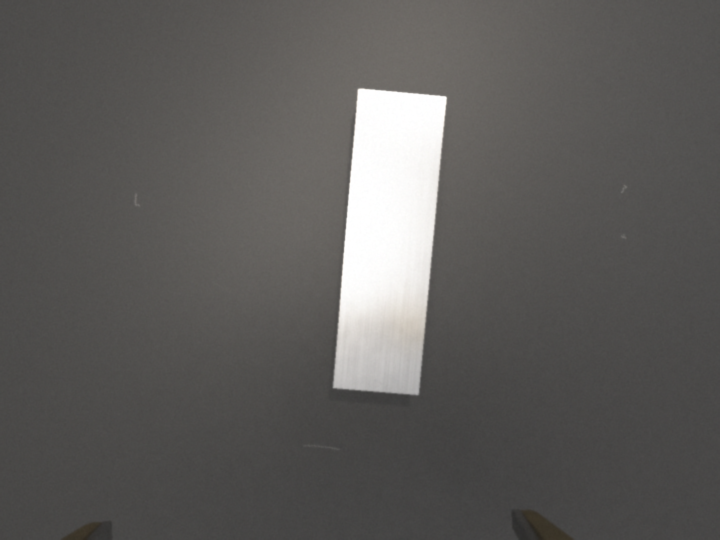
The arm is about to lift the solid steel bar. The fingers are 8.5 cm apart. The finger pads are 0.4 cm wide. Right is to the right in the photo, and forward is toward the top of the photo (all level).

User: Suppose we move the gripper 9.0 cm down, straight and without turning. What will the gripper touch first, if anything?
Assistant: Nothing

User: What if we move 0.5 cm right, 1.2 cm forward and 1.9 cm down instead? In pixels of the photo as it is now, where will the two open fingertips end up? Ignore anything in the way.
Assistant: (171, 439) and (506, 430)

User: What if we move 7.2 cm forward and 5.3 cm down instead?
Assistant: (193, 211) and (459, 206)

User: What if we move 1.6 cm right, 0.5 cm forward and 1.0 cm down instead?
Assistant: (202, 482) and (565, 472)
